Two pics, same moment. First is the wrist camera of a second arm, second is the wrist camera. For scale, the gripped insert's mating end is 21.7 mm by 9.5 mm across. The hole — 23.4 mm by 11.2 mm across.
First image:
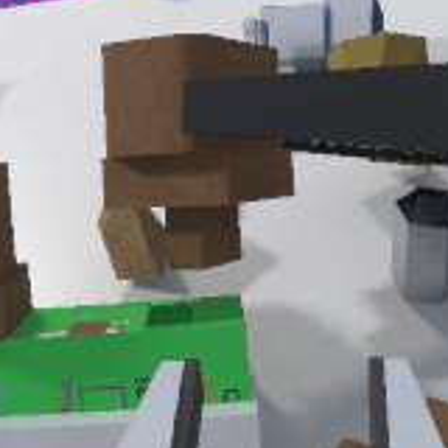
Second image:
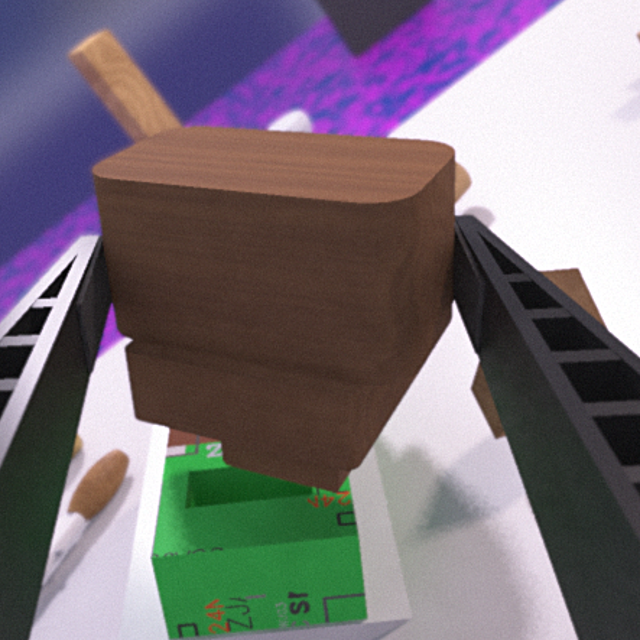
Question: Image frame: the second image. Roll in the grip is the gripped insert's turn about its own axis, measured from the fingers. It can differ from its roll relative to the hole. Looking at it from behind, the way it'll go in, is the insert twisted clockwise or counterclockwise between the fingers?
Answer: clockwise
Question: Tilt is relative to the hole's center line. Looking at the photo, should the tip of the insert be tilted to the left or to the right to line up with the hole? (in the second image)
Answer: To the right.
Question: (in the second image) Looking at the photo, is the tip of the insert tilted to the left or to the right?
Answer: To the left.
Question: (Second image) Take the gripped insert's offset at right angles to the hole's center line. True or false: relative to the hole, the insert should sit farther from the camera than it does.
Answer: True
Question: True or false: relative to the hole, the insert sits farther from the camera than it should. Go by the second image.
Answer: False
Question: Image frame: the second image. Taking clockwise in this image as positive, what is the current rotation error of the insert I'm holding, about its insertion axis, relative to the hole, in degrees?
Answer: +28°
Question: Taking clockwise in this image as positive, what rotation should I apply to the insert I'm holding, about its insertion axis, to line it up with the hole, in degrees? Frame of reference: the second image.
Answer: -28°
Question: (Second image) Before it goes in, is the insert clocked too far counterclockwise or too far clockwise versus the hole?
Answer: clockwise
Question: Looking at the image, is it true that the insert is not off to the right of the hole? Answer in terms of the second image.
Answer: No
